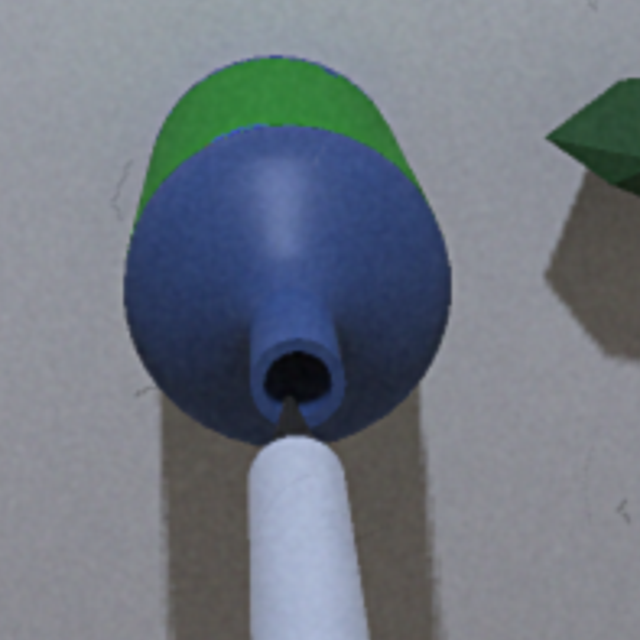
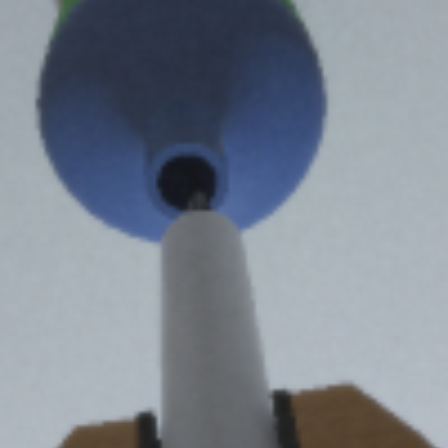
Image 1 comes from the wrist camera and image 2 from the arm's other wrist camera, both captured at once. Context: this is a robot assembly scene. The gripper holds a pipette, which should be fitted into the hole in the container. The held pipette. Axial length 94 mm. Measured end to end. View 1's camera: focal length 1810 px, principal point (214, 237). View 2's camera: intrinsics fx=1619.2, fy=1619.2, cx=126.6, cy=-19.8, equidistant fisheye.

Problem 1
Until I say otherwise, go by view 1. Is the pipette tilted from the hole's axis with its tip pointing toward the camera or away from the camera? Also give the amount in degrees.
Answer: 1.6 degrees toward
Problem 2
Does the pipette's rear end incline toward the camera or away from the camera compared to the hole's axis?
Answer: Away
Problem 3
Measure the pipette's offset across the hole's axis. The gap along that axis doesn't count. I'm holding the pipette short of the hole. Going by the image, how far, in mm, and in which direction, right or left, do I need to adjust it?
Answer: 1.0 mm, right
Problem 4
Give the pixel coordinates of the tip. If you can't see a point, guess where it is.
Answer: (289, 402)
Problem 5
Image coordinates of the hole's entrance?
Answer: (298, 384)
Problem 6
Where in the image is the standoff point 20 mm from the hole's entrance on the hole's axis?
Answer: (305, 450)
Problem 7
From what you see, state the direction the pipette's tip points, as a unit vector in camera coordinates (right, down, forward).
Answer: [0.01, -0.25, 0.97]
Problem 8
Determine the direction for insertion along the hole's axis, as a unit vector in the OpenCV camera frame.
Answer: [0.01, -0.22, 0.97]
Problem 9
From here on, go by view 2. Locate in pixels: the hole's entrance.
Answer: (187, 182)
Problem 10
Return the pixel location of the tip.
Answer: (197, 196)
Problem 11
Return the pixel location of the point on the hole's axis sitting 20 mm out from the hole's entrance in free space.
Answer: (191, 236)
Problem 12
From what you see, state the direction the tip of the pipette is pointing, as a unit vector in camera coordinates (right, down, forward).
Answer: [0.02, -0.13, 0.99]
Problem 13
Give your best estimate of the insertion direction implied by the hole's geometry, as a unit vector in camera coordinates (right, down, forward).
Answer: [0.02, -0.16, 0.99]
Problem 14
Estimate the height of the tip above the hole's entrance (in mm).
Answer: 6.0
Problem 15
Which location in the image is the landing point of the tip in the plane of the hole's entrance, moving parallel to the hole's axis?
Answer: (196, 181)
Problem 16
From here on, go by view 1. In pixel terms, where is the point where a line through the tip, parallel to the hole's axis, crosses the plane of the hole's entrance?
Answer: (288, 383)
